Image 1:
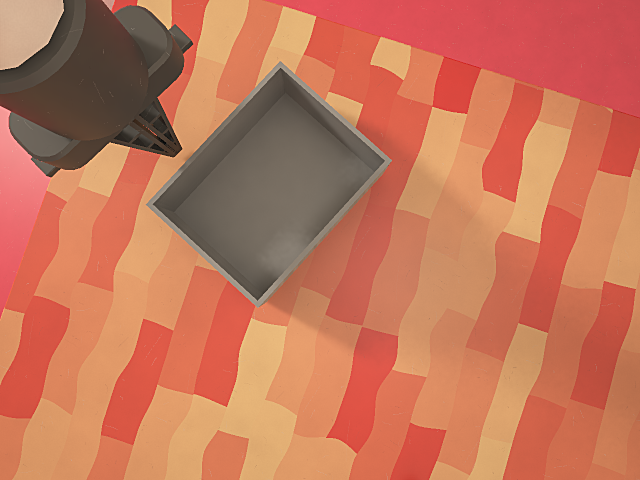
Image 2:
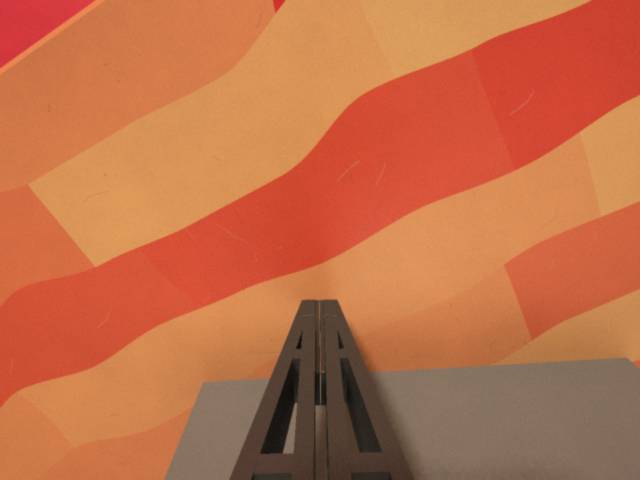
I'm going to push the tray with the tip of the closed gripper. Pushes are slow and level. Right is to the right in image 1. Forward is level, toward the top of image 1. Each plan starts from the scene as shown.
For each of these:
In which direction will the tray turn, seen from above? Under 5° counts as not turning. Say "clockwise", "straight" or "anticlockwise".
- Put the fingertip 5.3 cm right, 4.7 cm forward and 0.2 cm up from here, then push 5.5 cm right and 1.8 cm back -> clockwise
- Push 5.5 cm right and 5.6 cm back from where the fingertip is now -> anticlockwise
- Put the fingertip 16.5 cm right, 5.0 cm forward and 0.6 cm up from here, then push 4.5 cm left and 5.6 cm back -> straight
